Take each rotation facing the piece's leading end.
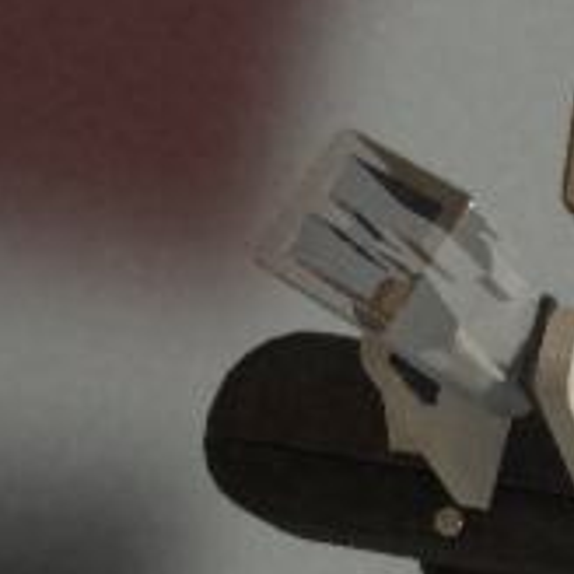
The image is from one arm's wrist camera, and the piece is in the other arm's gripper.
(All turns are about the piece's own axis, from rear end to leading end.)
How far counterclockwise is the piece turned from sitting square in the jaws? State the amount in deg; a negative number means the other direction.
-19
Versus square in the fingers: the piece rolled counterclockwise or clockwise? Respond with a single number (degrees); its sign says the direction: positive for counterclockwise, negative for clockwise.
-19
